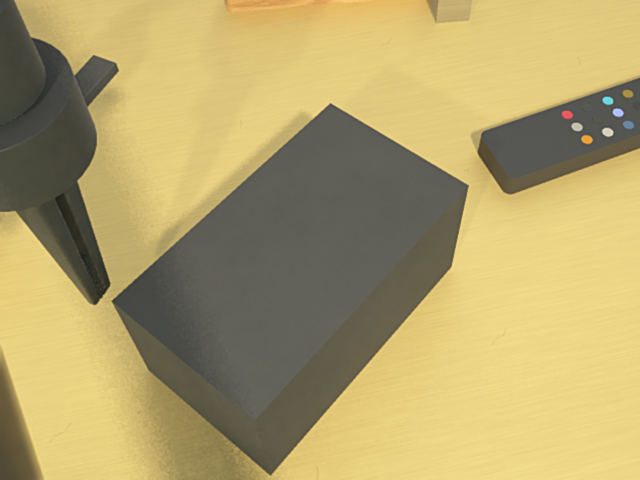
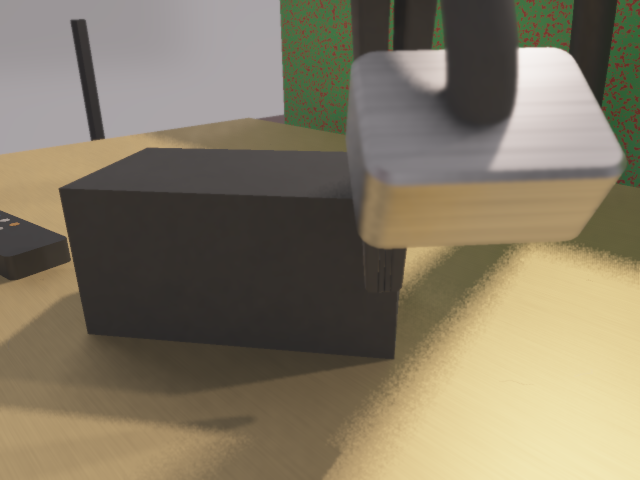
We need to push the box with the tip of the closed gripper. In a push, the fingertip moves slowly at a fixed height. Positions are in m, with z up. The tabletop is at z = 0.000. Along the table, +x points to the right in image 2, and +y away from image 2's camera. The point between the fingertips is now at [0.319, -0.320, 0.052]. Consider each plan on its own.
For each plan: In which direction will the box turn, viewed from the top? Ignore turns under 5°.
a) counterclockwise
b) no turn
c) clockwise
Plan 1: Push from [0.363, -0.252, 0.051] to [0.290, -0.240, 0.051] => b
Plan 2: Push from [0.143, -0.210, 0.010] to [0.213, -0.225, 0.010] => b
